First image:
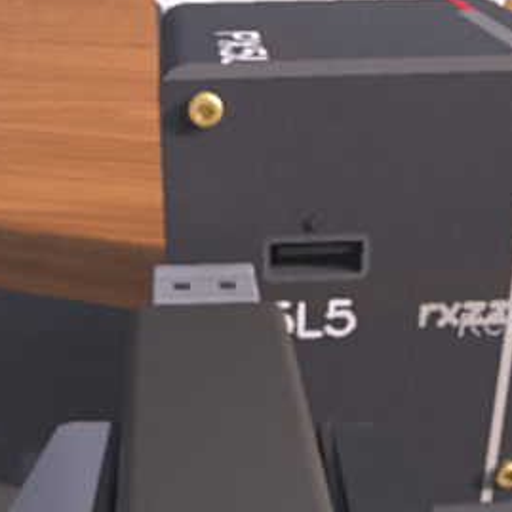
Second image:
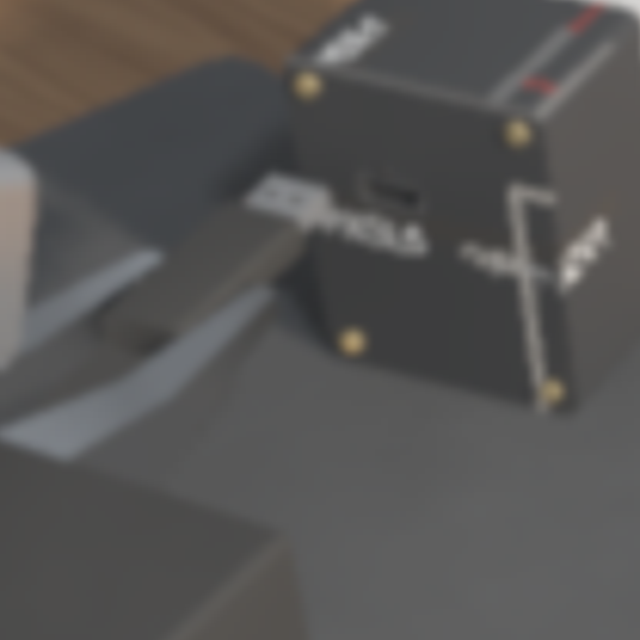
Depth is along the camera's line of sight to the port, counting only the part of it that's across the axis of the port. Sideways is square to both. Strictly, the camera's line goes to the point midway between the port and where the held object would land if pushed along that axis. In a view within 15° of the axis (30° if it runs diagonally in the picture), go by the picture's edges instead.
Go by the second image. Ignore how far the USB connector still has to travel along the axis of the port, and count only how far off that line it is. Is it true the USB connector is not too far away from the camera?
No
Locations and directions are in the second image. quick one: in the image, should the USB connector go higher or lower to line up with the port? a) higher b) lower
b
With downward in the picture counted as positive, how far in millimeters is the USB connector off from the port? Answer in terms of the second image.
-11.3 mm
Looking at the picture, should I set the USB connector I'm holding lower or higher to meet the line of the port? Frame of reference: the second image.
lower
